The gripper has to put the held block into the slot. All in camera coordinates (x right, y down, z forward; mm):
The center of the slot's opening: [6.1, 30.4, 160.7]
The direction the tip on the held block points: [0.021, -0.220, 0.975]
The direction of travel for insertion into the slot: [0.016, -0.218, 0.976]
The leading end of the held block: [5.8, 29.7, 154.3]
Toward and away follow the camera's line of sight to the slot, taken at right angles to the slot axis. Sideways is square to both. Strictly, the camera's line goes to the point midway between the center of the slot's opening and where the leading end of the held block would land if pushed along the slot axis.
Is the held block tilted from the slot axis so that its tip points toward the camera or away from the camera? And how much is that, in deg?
0°
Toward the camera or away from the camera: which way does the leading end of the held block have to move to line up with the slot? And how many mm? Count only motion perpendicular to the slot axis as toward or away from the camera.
away, 2.1 mm
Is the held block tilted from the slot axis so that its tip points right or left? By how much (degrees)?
0°
